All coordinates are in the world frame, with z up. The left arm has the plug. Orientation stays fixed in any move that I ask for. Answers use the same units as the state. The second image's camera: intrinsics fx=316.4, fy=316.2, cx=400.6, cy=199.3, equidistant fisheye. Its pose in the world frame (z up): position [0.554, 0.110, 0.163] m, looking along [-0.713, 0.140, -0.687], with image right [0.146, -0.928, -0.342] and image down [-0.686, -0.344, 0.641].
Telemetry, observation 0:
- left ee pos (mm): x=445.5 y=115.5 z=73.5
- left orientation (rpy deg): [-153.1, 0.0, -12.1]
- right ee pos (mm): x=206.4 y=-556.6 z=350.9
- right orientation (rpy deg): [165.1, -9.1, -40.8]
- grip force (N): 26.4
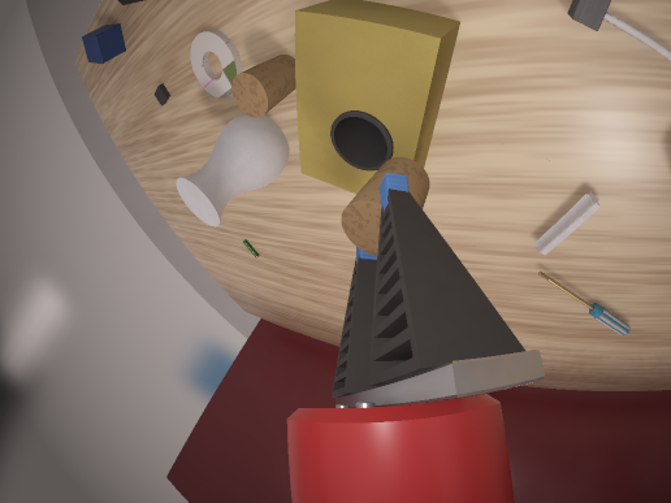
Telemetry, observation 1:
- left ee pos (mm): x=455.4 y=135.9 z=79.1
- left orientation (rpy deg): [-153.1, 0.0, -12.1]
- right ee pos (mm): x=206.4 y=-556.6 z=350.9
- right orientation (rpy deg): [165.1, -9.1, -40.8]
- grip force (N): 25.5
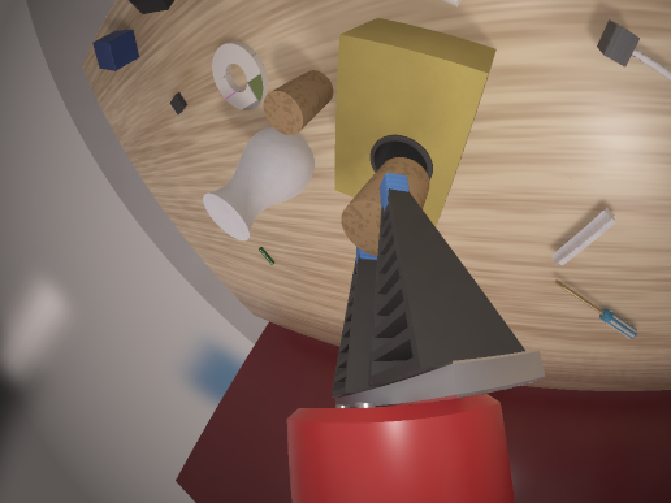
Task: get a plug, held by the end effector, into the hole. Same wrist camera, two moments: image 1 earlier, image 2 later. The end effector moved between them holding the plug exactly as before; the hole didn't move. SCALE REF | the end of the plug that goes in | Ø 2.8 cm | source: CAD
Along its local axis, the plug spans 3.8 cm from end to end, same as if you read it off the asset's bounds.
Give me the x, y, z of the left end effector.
x=455.4 y=135.9 z=79.1
